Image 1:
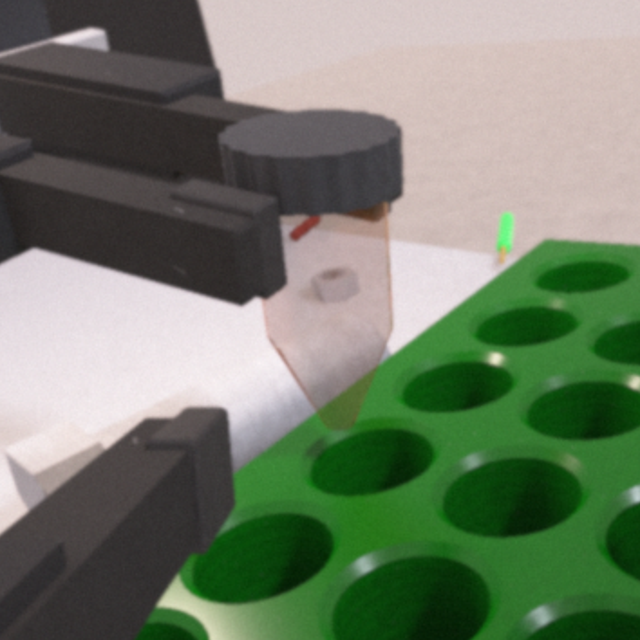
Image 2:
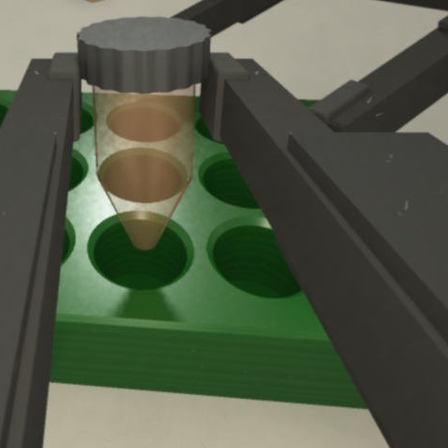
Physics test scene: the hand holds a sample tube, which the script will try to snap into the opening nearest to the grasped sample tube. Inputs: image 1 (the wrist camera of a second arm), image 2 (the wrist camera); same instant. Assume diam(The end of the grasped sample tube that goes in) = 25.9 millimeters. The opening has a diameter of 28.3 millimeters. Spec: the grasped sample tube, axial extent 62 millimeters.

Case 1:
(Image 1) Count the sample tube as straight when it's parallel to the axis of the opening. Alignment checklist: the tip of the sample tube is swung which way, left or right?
left
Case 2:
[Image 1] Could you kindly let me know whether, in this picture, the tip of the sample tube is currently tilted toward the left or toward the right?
The tip is tilted toward the left.
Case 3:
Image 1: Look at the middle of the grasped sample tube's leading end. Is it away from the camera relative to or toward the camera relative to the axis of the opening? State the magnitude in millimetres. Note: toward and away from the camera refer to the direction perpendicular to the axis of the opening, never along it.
3 mm away
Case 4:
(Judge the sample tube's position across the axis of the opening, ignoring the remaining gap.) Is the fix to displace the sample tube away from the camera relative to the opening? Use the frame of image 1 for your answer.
No
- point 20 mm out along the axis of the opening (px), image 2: (141, 195)
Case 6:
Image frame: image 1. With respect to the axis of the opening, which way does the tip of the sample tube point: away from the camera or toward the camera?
away
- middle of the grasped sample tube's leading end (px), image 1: (339, 422)
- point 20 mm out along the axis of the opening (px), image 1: (352, 374)
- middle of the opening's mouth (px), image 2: (140, 246)
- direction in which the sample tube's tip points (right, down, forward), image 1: [0.02, 0.81, 0.59]
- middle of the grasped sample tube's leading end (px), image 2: (144, 242)
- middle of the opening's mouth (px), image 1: (370, 454)
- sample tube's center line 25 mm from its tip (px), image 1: (329, 319)
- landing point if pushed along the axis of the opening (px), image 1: (346, 451)
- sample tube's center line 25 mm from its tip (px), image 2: (144, 165)
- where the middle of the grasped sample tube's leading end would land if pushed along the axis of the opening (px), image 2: (144, 261)
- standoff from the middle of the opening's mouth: 8 mm
